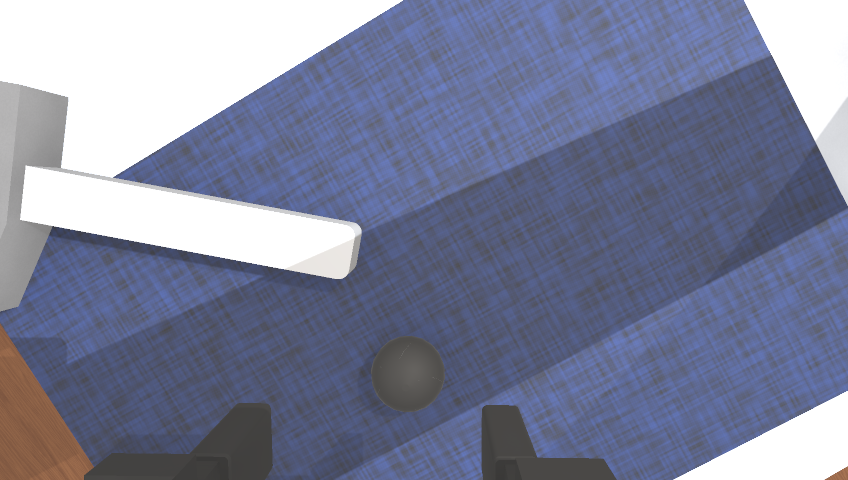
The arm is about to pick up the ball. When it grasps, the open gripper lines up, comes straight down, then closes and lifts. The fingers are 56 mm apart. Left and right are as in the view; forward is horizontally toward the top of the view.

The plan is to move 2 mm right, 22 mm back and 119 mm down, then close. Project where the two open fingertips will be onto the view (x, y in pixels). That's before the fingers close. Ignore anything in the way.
(353, 363) and (462, 364)

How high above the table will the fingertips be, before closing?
19 mm

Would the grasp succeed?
Yes
